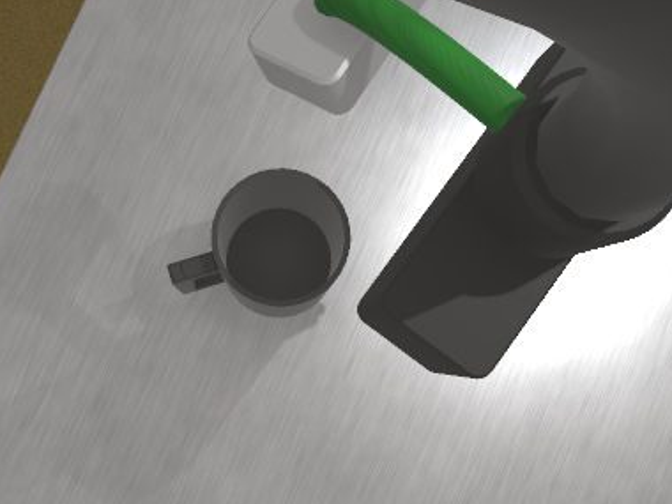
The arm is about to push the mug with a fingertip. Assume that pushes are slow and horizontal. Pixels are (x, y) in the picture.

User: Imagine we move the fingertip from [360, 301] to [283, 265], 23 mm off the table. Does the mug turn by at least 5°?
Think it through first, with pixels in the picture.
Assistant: In the picture, it goes mostly left.
The center of mass is at [270, 254].
The push's line passes through the center of mass.
Pushing left, through the center of mass, slides it with almost no turn.
Answer: No.
